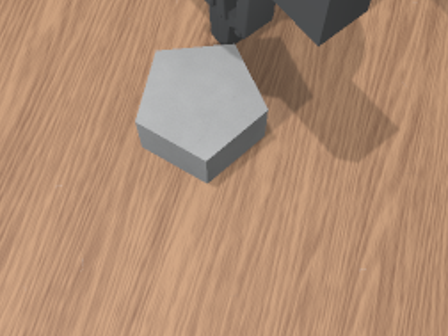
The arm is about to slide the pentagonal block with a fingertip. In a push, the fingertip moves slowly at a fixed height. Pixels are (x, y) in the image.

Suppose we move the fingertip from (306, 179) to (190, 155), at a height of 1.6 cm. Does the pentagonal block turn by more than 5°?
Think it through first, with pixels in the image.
In the image, it goes mostly left.
The center of mass is at (200, 110).
The push's line passes below the center of mass.
Pushing left, below the center of mass, turns it clockwise.
Answer: Yes
